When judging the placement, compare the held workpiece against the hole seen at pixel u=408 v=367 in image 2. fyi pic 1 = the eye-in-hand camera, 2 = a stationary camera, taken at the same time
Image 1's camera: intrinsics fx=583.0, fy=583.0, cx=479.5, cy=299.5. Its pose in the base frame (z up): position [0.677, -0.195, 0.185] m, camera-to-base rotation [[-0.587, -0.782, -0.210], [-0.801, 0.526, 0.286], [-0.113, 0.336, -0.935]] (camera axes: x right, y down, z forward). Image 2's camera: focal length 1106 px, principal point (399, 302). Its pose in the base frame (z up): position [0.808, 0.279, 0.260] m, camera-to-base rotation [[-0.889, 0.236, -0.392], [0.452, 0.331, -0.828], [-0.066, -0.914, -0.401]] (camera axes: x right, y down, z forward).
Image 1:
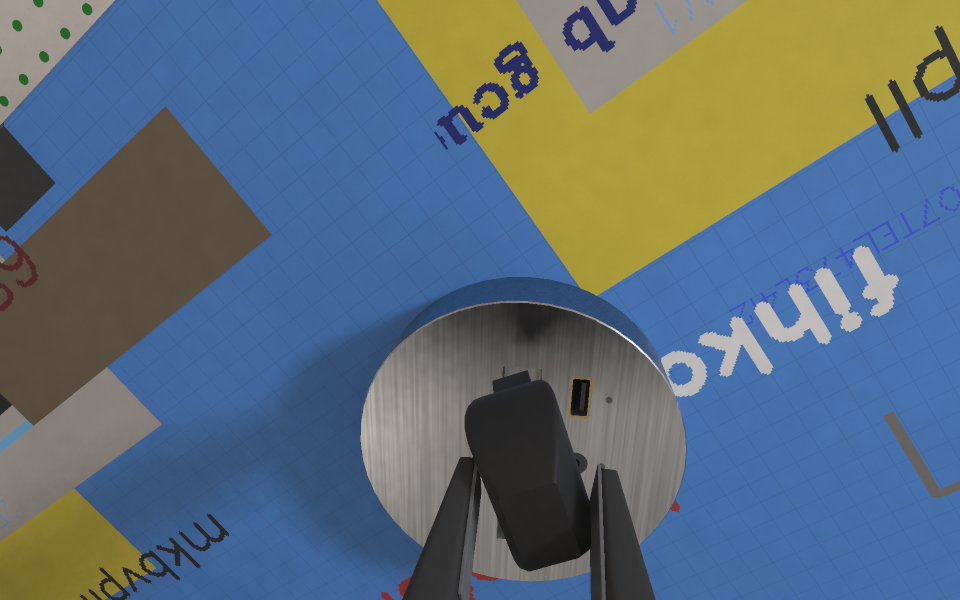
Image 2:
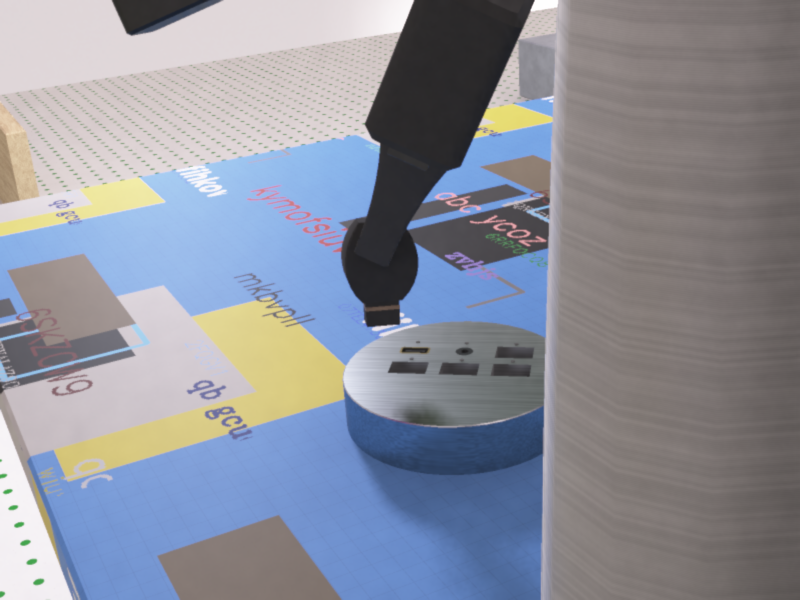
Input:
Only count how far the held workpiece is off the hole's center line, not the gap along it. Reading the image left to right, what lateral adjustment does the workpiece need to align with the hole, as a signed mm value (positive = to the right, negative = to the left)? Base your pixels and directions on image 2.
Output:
+10.6 mm
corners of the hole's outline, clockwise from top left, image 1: (502, 366), (541, 368), (538, 419), (501, 416)
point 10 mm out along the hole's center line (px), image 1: (519, 409)

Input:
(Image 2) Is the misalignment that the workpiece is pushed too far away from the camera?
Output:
Yes

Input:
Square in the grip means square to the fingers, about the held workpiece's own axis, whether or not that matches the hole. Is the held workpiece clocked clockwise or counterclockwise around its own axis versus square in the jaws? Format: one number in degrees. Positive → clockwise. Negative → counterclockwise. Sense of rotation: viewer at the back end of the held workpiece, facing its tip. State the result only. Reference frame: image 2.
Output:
-19
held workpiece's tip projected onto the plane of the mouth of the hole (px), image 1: (522, 361)
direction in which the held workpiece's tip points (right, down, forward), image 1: [-0.03, -0.34, 0.94]
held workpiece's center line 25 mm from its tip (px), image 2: (379, 270)

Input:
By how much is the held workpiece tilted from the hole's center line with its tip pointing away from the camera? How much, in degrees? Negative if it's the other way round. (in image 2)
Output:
-8

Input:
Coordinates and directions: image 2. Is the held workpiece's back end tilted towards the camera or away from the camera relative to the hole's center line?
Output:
away
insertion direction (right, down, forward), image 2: [0.07, 0.91, 0.40]
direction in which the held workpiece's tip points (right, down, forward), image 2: [0.04, 0.96, 0.27]
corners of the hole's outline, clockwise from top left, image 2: (392, 361), (429, 362), (425, 374), (387, 372)
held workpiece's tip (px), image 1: (518, 398)
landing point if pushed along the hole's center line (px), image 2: (385, 367)

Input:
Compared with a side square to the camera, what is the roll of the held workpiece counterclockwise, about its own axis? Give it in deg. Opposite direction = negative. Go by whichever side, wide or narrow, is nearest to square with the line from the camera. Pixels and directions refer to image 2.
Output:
7

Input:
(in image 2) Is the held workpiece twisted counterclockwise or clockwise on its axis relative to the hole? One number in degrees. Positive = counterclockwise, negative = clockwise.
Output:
19

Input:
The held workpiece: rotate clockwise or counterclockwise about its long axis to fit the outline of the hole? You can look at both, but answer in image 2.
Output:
clockwise
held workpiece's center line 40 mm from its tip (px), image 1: (535, 497)
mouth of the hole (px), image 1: (521, 393)
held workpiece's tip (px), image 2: (382, 323)

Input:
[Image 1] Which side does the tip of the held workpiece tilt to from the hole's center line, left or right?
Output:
left

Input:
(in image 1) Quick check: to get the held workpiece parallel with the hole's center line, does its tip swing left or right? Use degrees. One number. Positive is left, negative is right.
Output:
-8
